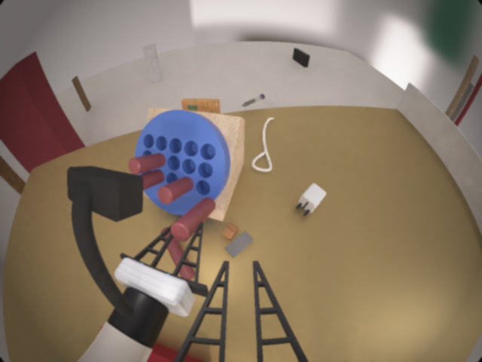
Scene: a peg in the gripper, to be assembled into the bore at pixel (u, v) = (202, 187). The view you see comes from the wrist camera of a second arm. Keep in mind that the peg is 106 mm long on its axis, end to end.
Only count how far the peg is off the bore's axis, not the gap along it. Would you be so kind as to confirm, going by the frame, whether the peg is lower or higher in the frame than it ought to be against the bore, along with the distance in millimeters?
Lower, 27 mm

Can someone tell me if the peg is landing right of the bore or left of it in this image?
It's landing right of it.

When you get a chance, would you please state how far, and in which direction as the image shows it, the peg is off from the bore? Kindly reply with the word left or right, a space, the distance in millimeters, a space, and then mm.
right 12 mm
